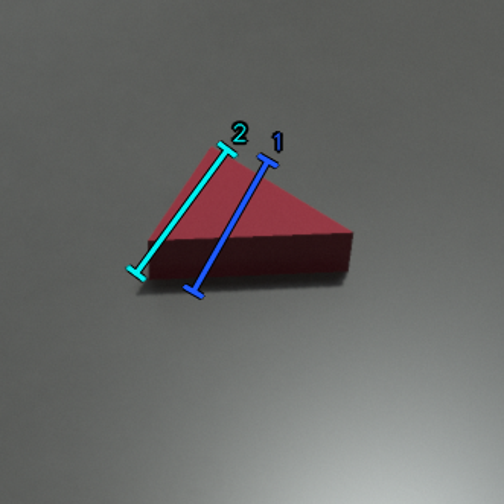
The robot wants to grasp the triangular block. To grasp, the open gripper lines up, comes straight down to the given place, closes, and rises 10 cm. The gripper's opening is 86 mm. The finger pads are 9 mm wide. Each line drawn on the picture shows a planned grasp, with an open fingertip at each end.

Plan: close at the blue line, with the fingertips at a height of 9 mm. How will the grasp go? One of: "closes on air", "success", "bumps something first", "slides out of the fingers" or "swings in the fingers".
success
